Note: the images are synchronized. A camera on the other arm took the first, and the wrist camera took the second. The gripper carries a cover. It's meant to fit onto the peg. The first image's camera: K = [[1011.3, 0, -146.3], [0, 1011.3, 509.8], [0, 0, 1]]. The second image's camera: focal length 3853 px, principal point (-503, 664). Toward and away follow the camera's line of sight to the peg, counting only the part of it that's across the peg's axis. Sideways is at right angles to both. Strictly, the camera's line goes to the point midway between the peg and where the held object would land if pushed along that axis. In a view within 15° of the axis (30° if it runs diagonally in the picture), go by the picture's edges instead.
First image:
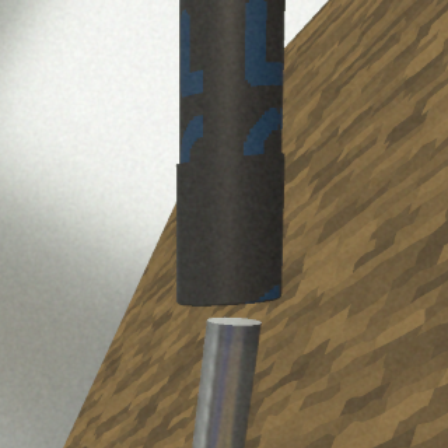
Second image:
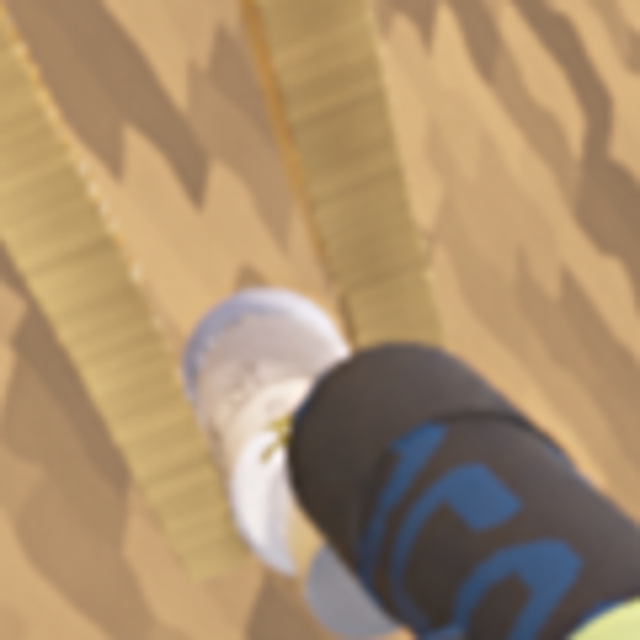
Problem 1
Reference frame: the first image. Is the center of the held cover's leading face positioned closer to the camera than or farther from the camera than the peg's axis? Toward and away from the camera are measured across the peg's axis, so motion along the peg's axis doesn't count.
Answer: closer
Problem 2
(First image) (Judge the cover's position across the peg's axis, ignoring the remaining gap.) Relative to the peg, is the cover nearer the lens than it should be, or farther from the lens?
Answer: Nearer
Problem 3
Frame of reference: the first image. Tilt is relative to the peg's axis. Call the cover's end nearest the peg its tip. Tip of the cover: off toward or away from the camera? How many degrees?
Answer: Toward, 2°
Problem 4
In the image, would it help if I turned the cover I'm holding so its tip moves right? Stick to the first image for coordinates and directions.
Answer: No
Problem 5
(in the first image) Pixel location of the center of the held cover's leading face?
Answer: (228, 301)
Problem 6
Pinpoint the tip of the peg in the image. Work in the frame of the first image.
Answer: (234, 321)
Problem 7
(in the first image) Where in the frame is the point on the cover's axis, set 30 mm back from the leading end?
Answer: (230, 50)
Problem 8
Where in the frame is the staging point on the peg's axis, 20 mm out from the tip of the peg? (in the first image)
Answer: (253, 168)
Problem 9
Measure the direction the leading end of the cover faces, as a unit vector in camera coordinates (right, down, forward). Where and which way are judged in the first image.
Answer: [0.09, 0.96, 0.26]
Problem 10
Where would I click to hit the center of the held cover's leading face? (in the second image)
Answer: (393, 448)
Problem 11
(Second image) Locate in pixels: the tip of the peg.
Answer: (366, 582)
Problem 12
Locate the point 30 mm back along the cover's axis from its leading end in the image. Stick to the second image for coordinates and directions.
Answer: (533, 593)
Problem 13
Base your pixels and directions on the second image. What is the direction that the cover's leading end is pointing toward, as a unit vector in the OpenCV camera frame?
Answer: [-0.01, -0.30, 0.96]
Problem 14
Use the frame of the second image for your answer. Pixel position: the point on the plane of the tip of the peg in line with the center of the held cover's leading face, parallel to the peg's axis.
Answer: (385, 434)
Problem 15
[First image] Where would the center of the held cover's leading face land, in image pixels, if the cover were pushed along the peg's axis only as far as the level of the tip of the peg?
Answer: (224, 330)
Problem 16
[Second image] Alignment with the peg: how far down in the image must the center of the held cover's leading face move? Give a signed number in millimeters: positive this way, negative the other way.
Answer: 8.9
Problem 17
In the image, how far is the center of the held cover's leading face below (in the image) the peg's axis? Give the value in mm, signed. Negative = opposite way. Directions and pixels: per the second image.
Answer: -8.9
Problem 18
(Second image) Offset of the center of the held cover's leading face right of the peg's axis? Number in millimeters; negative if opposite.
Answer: 0.5
